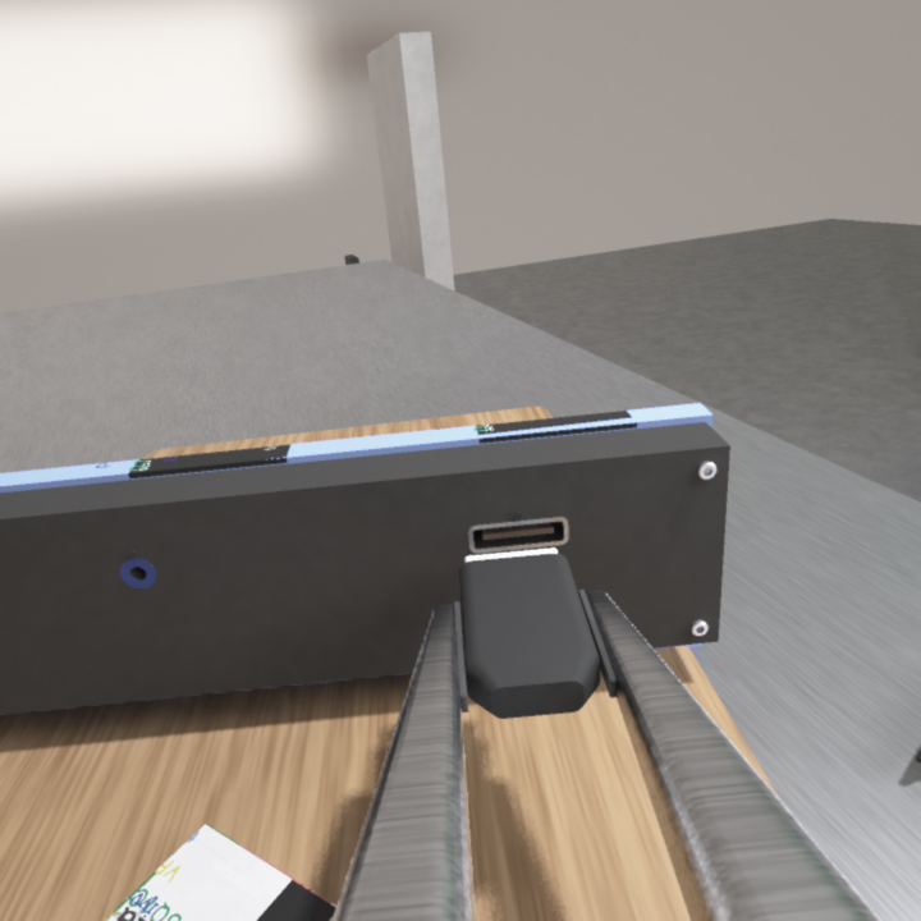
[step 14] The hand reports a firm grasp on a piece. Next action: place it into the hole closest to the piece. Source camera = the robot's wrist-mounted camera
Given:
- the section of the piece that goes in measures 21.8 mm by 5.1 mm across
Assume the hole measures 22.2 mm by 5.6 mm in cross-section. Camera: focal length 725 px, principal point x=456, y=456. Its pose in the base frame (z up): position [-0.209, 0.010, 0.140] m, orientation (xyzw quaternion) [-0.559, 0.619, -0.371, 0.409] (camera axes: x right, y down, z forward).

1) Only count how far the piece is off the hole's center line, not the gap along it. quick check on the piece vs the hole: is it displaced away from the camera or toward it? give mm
away from the camera, 2.2 mm
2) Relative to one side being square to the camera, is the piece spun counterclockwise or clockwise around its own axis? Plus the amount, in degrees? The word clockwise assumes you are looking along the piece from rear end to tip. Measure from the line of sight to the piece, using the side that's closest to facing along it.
6° clockwise
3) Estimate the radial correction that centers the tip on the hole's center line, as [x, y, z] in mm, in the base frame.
[0.0, -2.8, 2.6]
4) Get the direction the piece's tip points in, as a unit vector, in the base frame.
[1.00, -0.01, 0.00]
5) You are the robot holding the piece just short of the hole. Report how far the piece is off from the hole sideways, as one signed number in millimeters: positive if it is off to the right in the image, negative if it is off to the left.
-3.1 mm
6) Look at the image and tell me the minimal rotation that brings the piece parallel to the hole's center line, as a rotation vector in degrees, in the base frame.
[0, 0, 1]
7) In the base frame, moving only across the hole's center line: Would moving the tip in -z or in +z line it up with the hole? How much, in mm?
2.6 mm +z
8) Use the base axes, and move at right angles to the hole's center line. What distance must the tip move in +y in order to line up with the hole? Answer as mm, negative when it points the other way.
-2.8
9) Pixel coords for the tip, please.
x=511, y=561
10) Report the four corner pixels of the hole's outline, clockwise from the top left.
x=472, y=529, x=563, y=520, x=564, y=540, x=474, y=549
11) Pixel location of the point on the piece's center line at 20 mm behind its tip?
x=520, y=610
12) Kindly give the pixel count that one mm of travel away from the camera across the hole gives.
3.6
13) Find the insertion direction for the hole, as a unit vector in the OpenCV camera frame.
[-0.04, -0.39, 0.92]
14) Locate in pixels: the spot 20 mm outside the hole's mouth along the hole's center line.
x=529, y=580
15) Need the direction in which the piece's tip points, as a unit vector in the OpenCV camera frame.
[-0.03, -0.39, 0.92]
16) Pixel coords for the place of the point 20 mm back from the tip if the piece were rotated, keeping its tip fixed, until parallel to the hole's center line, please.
x=521, y=610
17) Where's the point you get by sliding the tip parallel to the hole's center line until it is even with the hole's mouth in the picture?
x=507, y=545
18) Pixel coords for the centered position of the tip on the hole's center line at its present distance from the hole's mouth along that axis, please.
x=522, y=550
